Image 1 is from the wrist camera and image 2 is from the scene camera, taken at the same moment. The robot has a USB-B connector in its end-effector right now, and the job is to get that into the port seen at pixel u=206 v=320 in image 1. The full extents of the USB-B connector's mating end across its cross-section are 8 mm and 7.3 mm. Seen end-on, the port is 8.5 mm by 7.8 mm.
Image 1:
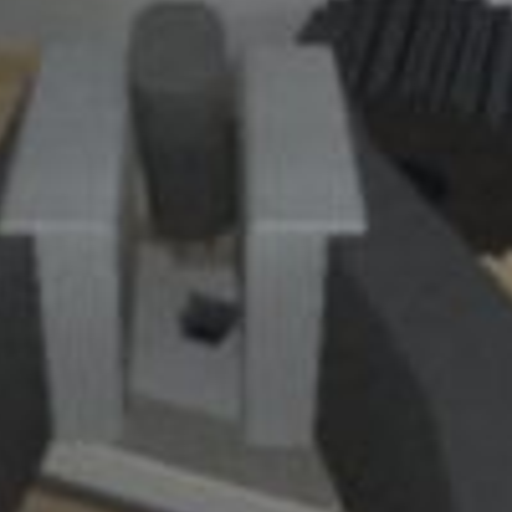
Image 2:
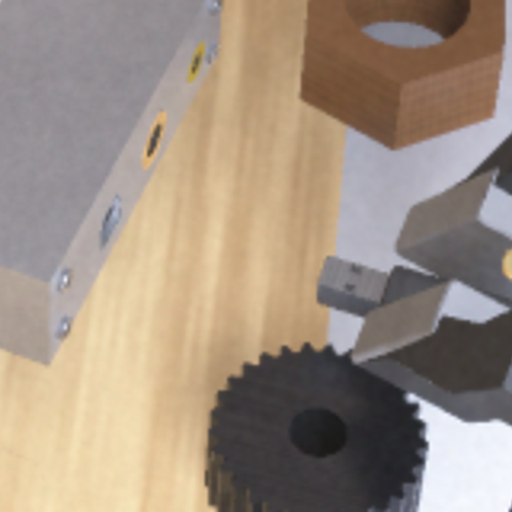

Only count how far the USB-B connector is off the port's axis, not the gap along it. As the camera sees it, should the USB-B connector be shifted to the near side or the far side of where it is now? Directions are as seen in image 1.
the far side
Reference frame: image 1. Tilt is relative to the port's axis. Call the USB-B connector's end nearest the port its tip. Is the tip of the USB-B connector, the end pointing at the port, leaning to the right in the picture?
Yes
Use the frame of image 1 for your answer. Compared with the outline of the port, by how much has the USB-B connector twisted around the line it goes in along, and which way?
Anticlockwise, 18°.
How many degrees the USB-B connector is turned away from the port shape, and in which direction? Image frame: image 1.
18° counterclockwise
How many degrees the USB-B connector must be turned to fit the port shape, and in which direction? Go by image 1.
18° clockwise
